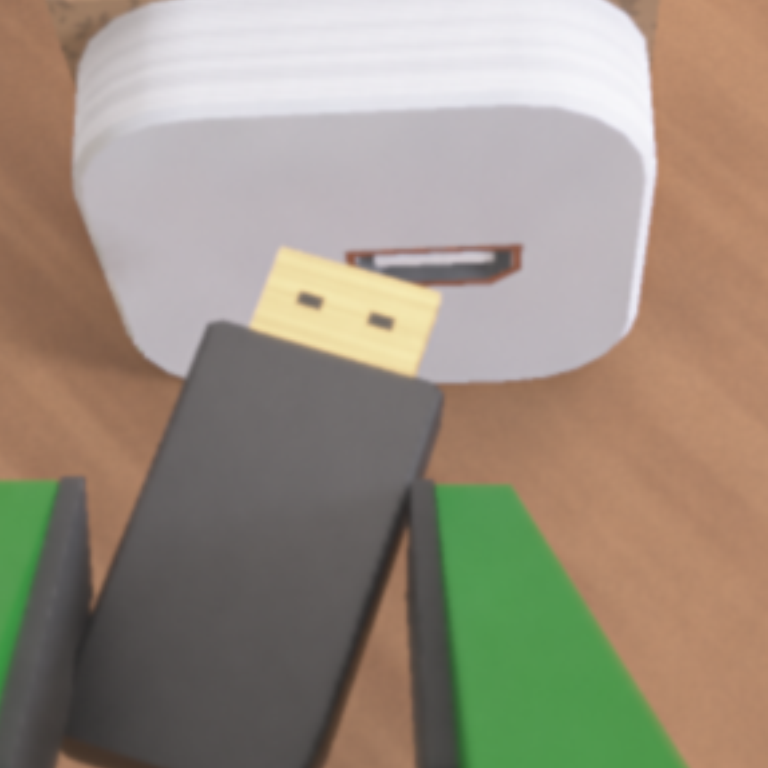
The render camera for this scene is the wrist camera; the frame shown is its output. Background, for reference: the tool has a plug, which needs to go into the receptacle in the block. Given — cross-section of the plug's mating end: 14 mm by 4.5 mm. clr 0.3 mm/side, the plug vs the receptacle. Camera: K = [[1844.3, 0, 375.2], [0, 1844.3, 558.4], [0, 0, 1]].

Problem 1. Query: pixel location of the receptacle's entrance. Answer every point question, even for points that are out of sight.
[434, 267]
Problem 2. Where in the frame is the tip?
[361, 281]
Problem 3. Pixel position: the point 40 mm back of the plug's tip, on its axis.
[200, 713]
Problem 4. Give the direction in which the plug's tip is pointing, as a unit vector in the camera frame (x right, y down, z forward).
[0.31, -0.89, 0.35]
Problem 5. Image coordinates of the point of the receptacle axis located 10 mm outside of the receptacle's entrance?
[436, 360]
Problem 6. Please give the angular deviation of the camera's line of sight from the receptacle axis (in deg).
59 degrees
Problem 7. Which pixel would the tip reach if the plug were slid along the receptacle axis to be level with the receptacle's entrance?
[360, 174]
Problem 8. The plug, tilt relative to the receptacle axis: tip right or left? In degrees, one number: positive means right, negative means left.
+18
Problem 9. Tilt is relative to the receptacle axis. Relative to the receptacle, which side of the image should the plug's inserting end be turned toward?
Left
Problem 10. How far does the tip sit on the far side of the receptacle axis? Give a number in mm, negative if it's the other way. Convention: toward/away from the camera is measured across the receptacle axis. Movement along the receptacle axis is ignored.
-15.6
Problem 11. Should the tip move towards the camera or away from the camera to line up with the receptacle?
away
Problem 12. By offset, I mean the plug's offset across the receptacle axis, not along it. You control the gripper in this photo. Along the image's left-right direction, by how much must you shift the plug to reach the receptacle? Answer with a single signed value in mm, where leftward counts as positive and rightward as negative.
-6.6 mm
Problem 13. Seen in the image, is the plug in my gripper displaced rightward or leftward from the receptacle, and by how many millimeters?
Leftward, 6.6 mm
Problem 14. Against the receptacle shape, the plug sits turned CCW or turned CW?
CW
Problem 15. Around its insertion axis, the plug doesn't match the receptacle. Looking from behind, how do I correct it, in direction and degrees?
Counter-clockwise by 5°
